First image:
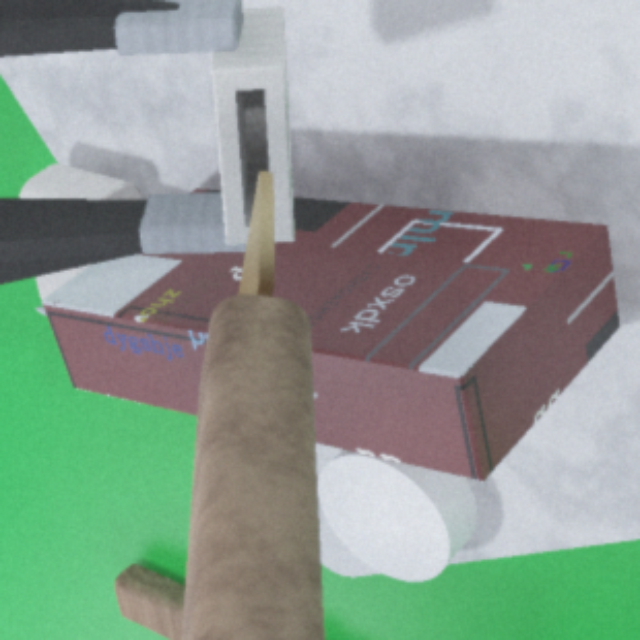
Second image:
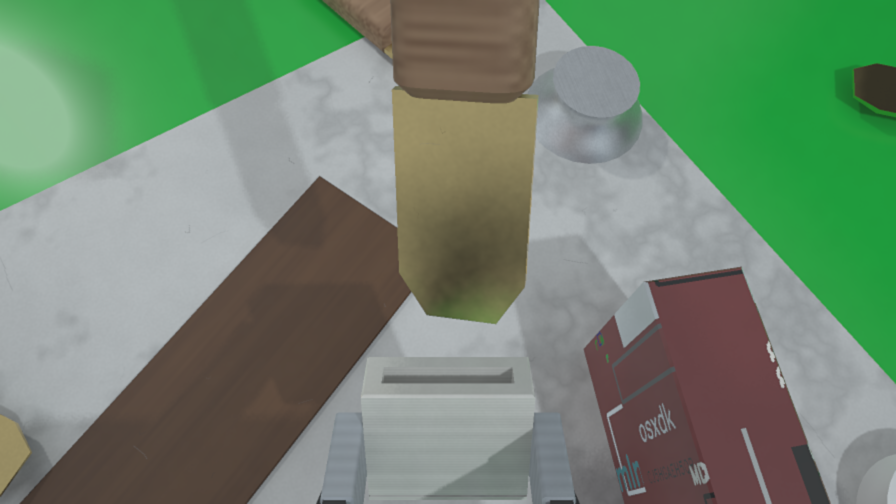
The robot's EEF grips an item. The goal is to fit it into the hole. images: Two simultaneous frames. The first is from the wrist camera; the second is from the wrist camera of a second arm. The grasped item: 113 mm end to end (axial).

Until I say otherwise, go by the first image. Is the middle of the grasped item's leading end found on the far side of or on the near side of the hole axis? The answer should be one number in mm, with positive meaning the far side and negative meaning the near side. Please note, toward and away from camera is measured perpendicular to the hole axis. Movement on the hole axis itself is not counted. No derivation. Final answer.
2

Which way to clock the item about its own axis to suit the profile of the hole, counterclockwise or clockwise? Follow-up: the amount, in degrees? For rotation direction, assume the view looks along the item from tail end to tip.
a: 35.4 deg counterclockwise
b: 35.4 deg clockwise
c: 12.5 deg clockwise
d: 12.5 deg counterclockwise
d

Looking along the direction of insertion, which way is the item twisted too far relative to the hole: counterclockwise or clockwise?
clockwise

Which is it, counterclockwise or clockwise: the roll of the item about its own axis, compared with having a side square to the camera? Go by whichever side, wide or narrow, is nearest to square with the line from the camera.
Clockwise
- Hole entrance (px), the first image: (254,159)
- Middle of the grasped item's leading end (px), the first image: (255,209)
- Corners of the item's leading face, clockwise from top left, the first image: (259,173), (265,174), (253,244), (246,244)
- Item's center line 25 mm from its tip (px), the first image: (254,298)
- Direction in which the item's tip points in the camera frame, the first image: [0.03, -0.59, 0.81]
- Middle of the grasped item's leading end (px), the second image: (461,318)
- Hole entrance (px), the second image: (448,375)
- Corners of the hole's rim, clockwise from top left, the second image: (383,367), (512,367), (514,383), (381,383)
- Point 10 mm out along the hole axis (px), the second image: (448,328)
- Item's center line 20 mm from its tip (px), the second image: (462,208)
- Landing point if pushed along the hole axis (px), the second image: (460,374)
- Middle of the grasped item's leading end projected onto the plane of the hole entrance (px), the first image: (256,173)
